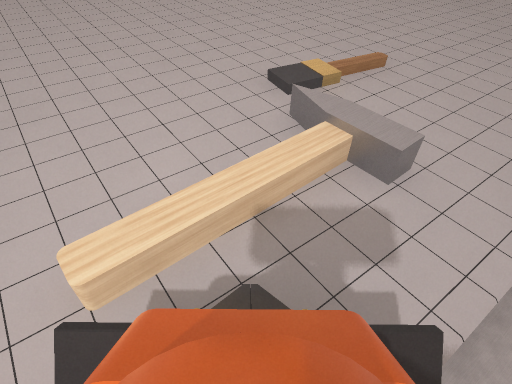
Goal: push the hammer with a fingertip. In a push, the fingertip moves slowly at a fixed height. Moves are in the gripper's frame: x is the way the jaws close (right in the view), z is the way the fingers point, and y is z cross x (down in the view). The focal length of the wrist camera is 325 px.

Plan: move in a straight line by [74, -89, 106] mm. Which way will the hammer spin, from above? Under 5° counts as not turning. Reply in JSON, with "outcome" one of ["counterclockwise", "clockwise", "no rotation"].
{"outcome": "clockwise"}

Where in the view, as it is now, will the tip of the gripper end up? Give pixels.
[343, 139]
